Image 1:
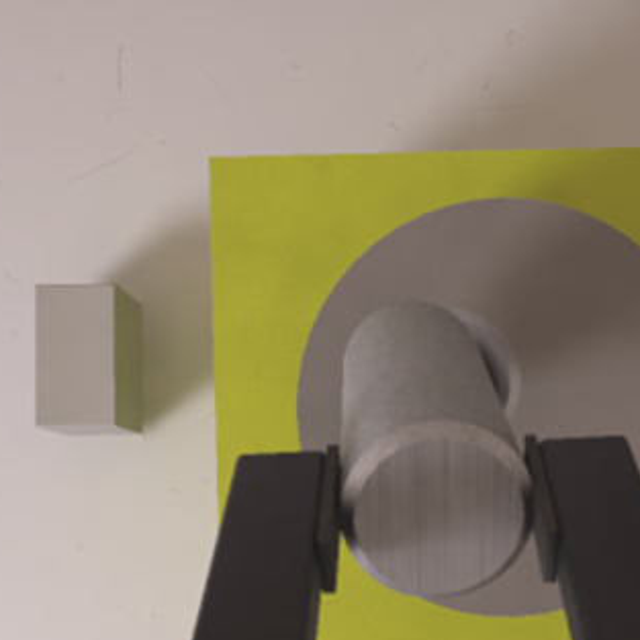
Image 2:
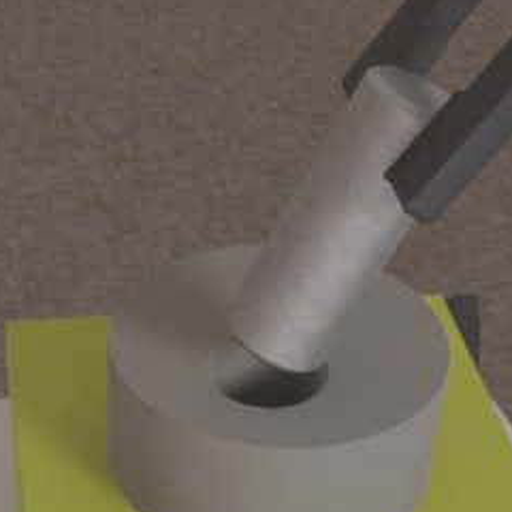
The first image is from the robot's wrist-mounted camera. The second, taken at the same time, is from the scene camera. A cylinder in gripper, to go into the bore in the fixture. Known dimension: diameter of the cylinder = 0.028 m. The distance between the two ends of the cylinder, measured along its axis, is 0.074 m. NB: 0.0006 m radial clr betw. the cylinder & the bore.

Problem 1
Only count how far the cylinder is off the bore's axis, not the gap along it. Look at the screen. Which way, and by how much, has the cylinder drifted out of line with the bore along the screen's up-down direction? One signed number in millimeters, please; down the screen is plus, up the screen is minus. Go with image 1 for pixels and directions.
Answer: -1.4 mm
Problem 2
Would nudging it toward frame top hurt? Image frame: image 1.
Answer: Yes
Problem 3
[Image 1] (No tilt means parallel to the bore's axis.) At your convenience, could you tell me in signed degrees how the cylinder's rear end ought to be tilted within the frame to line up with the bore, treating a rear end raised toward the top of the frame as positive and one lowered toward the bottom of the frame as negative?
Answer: +25°
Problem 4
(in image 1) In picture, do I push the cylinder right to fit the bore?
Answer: Yes
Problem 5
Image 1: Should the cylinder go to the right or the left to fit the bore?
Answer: It should go to the right.
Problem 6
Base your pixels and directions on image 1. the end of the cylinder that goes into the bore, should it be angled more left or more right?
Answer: right
